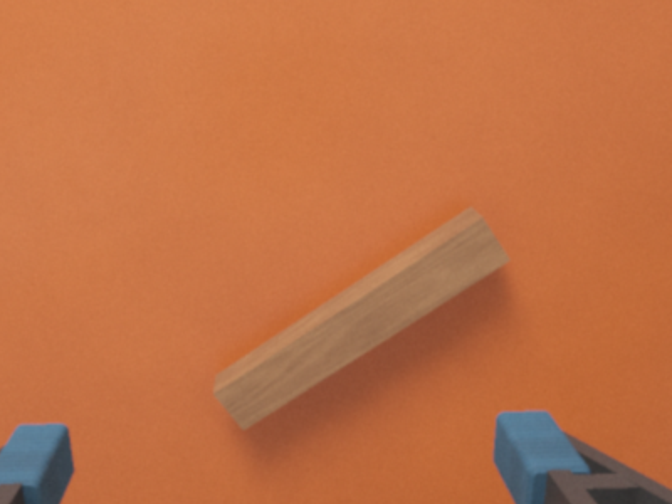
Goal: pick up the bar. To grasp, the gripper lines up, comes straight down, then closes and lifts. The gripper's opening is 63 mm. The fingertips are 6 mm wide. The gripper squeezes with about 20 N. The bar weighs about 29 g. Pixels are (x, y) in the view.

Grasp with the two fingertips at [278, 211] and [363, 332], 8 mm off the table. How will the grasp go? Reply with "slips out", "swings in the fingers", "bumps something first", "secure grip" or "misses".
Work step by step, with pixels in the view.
Way in: a finger hits the bar at [375, 338].
Answer: bumps something first
